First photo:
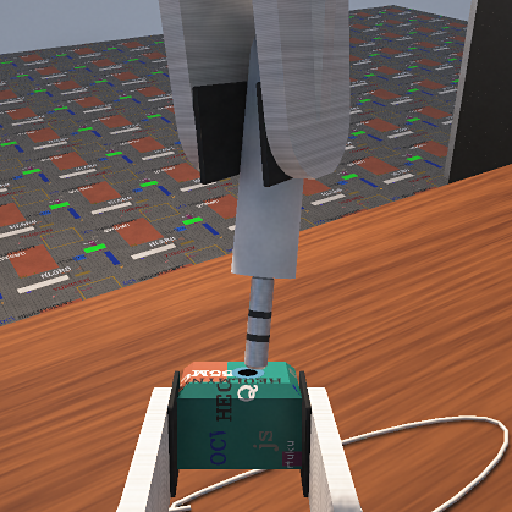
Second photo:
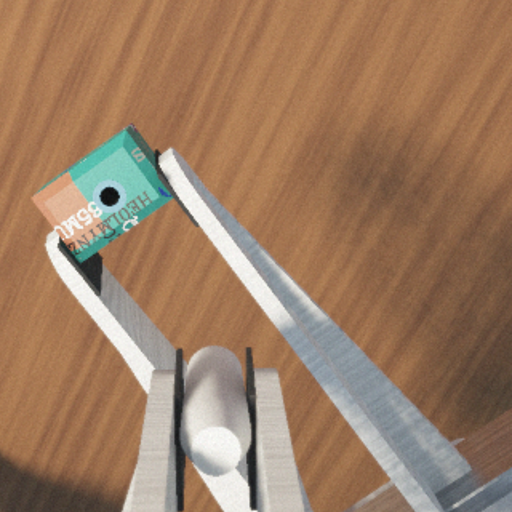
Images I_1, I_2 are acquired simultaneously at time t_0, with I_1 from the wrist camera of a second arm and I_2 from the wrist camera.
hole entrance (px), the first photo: (247, 372)
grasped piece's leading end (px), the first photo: (255, 368)
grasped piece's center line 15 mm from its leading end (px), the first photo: (263, 268)
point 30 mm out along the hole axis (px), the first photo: (247, 229)
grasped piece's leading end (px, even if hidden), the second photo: (214, 356)
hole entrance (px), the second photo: (109, 196)
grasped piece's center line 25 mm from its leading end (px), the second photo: (214, 389)
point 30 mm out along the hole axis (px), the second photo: (90, 231)
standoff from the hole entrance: 13.6 mm
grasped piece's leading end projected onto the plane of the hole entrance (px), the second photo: (213, 331)
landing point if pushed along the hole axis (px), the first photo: (255, 454)
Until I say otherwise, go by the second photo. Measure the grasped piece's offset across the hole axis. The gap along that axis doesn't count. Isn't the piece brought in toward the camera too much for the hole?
No
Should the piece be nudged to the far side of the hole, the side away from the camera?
No
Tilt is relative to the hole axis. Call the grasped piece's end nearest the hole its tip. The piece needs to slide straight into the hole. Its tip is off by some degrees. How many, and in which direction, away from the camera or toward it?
9 degrees, away from the camera.
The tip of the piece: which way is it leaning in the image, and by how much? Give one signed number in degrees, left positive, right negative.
-2°
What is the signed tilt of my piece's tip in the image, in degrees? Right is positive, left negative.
2°
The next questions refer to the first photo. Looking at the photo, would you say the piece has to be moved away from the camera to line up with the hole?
Yes
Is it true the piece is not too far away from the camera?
Yes
